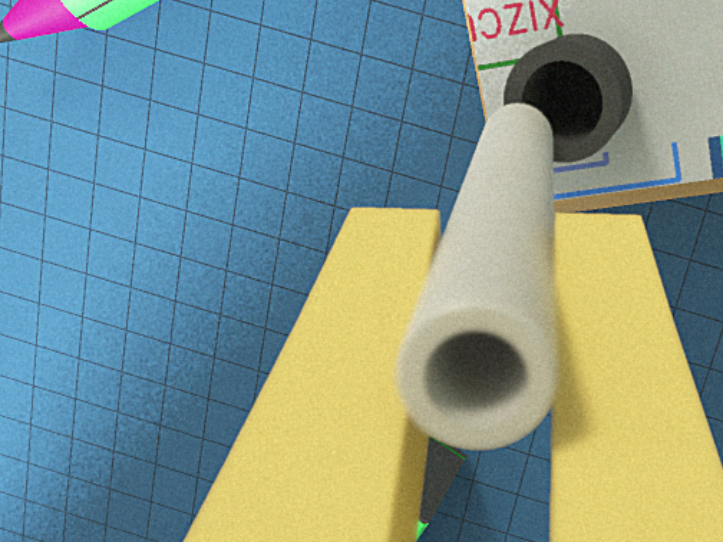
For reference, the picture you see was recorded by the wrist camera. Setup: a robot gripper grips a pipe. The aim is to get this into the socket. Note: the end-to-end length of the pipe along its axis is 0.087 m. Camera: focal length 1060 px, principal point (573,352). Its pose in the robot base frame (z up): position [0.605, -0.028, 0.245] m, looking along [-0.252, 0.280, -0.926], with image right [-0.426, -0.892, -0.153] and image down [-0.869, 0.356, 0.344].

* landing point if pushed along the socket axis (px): (522,135)
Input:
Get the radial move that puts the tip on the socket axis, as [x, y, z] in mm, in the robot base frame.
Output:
[1.7, -7.0, 0.0]
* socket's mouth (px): (562,102)
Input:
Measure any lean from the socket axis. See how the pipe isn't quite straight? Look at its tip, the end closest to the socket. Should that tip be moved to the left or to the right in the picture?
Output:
Right
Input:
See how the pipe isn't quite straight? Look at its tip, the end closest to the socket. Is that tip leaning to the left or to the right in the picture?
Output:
Left
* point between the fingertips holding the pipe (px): (498,255)
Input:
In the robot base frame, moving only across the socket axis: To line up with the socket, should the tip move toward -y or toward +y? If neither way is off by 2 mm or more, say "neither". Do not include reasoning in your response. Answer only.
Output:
-y
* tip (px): (517,139)
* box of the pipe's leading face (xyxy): [482, 103, 552, 173]
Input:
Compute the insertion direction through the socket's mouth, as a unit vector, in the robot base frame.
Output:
[0.00, 0.00, -1.00]
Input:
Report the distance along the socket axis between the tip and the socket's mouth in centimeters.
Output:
Hard to tell from nearly end-on: probably 0 to 1.2 cm. A look from the side would settle it.
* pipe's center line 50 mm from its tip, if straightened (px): (408,224)
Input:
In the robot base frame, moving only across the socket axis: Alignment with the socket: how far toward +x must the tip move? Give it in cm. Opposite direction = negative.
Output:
0.2
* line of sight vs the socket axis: 12 deg
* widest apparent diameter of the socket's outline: 84 px
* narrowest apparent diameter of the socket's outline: 80 px
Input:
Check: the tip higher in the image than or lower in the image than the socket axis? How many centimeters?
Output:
lower, 0.5 cm
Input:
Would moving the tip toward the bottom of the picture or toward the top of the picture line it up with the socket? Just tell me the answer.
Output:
up
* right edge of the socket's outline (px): (602,103)
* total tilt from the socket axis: 10 deg
